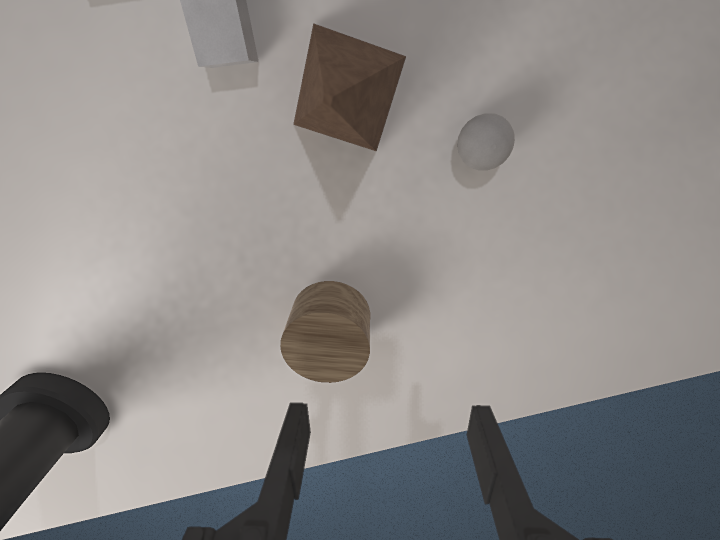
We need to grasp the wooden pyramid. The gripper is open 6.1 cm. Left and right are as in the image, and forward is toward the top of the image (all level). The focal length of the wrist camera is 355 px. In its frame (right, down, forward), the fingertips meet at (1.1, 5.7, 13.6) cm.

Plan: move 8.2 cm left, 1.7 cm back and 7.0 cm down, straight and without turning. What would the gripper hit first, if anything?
Nothing
